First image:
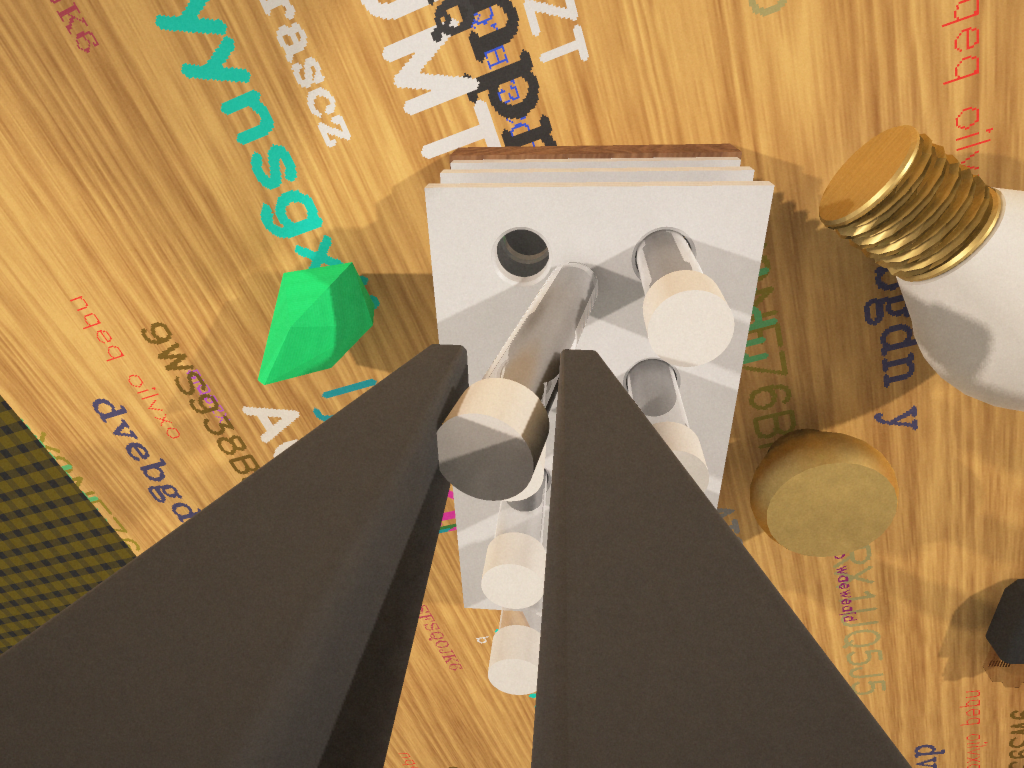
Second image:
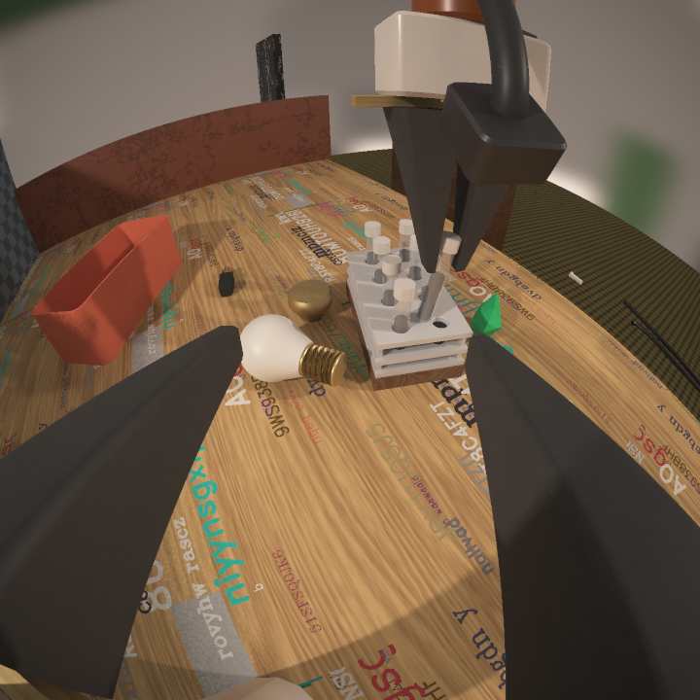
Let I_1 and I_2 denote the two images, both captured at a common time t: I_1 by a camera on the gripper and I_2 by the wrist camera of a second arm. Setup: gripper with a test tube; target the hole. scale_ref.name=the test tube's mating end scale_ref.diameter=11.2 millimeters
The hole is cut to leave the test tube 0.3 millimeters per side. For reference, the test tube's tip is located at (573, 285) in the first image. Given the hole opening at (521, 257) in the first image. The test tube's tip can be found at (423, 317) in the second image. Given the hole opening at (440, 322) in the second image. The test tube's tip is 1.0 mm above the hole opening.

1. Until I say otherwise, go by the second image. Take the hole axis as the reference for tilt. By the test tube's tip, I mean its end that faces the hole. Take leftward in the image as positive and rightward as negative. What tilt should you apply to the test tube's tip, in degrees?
-8.7°
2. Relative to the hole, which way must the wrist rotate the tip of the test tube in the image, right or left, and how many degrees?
Right, 8.7 degrees
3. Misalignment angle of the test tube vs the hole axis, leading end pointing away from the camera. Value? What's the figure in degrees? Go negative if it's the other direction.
-3.9
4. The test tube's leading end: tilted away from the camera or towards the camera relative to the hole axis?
Towards
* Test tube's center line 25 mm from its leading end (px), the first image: (549, 331)
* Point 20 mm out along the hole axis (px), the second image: (444, 299)
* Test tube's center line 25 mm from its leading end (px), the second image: (433, 289)
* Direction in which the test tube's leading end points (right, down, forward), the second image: [-0.14, 0.71, 0.69]
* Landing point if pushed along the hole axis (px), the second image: (423, 318)
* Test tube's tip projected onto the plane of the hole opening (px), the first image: (573, 283)
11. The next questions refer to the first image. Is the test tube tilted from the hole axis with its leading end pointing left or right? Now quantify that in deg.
9.5° right
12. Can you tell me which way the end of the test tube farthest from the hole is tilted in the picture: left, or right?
Left
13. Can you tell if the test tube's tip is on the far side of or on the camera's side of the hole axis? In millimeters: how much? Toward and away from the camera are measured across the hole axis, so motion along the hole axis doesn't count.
4.2 mm to the far side
